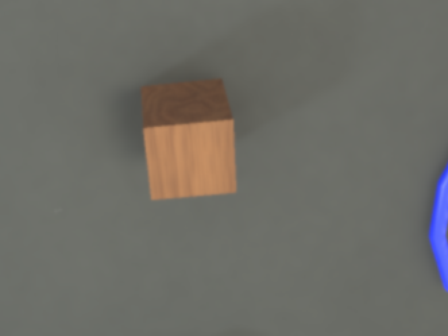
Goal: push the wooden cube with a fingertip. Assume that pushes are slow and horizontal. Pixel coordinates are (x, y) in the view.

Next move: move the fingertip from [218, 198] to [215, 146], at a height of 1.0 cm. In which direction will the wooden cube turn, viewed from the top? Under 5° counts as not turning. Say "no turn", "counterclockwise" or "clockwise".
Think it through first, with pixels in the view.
In the view, it goes mostly up.
The center of mass is at [187, 138]. Projected to the push's height, it's at [185, 129].
The push's line passes right of the center of mass.
Pushing up, right of the center of mass, turns it counterclockwise.
Answer: counterclockwise
